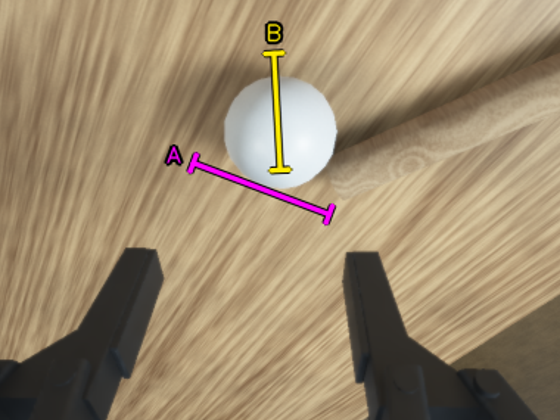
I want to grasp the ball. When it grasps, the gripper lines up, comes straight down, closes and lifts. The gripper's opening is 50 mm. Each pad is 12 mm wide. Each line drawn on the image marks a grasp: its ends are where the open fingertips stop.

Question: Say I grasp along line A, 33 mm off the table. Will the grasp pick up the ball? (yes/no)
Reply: no
